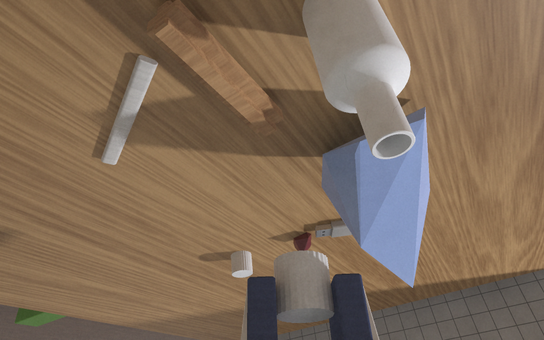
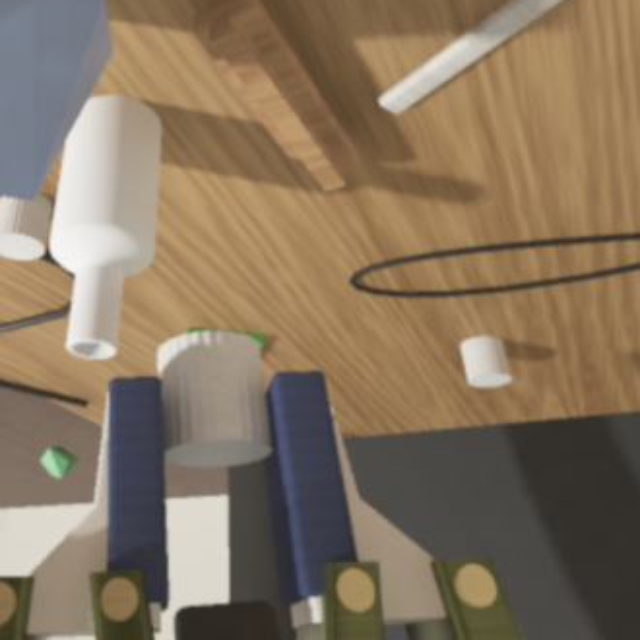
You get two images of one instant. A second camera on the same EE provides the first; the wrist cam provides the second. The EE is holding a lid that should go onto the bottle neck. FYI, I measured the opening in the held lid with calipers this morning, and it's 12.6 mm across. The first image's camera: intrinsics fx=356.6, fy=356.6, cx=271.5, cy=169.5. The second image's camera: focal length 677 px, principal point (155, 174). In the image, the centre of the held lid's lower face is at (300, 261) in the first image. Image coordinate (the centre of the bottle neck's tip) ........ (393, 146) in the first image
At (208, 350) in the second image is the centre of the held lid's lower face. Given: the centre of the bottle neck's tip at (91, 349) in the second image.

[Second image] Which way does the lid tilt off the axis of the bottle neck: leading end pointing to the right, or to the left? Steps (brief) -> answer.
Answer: Leading end at (208, 350)
10 mm back along its center line: (213, 410)
If it were straight, that would be at (208, 410)
The difference has a component of 5.0 px to the right
At about 6.22 px/mm, that's 5.0 / 6.22 = 0.8 mm
Its rear end leans asin(0.8 / 10) = 5° that way, so its leading end points to the left
Answer: left
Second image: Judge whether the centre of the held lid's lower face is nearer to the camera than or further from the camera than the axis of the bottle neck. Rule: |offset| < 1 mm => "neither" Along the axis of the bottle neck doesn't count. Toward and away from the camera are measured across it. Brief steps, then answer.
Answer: The second image: leading end at (208, 350), bottle neck at (91, 349)
The first image: leading end at (300, 261), bottle neck at (393, 146)
Let g be the gap along the axis, d the offset away from the second image's camera, and s the offset to the right in the second image
s ≈ 22.6 mm
In the second image it looks -1.5 mm out along the axis: 0.93 g + 0.36 d - 0.03 s = -1.5
In the first image it looks 23.5 mm out along the axis: 0.82 g - 0.49 d - 0.29 s = 23.5
Solving: g = 13.9 mm, d = -38.1 mm
Answer: nearer
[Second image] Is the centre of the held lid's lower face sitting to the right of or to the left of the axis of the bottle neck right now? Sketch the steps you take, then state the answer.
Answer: Leading end at (208, 350), bottle neck at (91, 349)
Gap along the axis ≈ 13.6 mm
Pushed straight on, it lands at (208, 278)
Its miss has a component of 111.0 px to the right
Scale that way ≈ 4.9 px/mm
Offset = 111.0 / 4.9 = 22.7 mm
Answer: right
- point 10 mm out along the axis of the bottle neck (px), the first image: (406, 177)
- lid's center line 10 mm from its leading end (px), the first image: (303, 293)
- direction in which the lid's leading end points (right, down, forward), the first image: [-0.03, -0.81, 0.59]
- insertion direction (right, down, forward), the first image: [-0.11, -0.80, 0.58]
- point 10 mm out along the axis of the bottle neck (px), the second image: (86, 393)
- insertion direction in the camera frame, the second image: [0.05, -0.81, 0.58]
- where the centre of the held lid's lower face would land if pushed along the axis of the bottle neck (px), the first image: (294, 223)
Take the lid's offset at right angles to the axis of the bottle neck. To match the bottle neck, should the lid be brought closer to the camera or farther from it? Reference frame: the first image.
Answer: Closer
